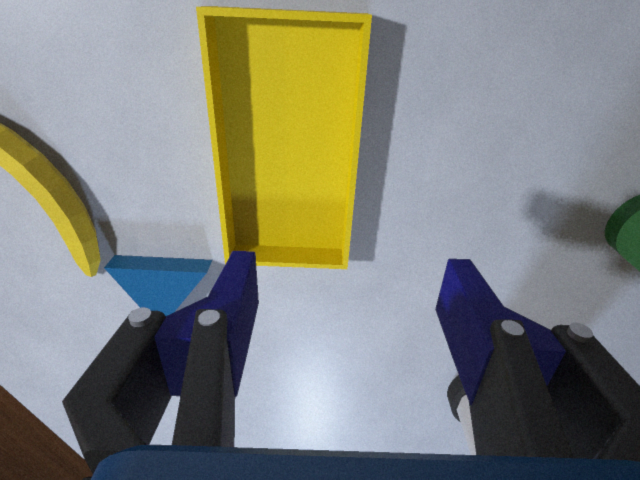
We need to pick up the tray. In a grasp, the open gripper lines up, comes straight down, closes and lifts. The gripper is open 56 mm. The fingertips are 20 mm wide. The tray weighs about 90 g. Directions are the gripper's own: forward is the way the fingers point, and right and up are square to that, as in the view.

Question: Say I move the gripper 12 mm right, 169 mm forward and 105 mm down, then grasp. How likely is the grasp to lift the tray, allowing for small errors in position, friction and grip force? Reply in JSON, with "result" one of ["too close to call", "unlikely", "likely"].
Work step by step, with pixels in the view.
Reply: Open fingertips: [309, 254] and [377, 256]
Their height above the table: 11 mm
Way in: a finger hits the tray at [300, 267].
Answer: {"result": "unlikely"}
